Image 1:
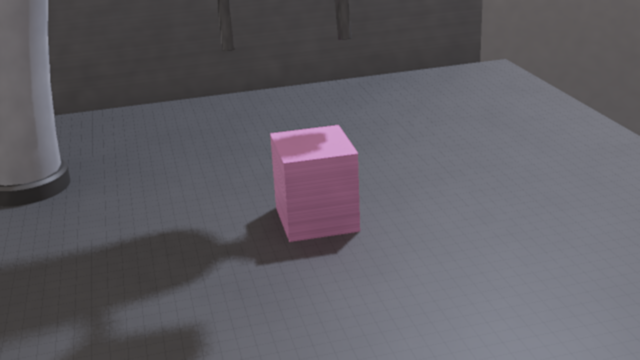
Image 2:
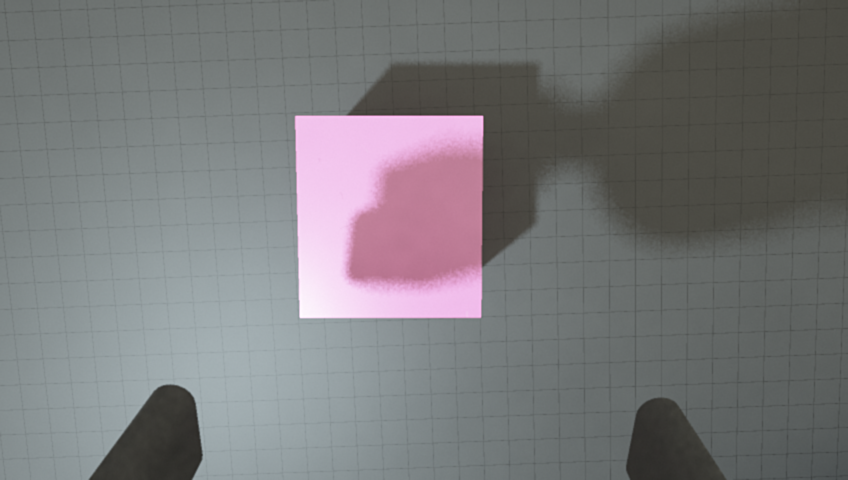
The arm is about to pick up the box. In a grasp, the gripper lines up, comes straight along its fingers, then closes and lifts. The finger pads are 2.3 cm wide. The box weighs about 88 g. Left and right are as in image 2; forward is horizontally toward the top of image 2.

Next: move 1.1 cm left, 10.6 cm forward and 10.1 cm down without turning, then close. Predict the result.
The fingers miss it, and close on air.

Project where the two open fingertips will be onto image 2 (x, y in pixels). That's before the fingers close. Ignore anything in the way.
(262, 45) and (515, 52)
